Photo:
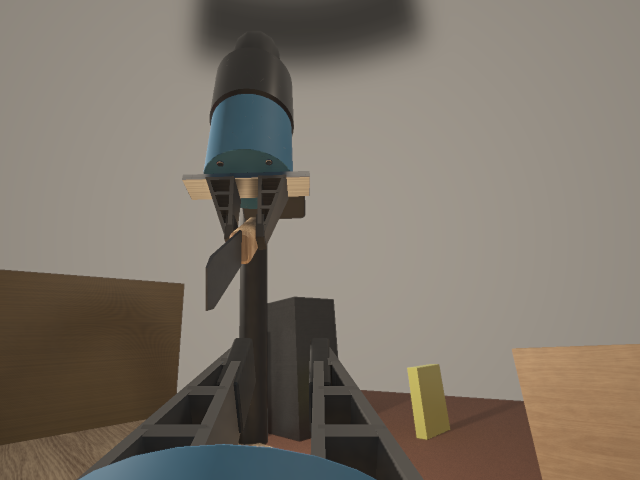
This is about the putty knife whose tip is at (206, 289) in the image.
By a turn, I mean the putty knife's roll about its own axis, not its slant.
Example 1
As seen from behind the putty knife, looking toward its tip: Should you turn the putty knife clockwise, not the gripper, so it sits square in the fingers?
yes
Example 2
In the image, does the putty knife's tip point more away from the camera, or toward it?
toward
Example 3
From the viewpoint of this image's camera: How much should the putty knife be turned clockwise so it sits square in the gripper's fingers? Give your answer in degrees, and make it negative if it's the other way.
-6
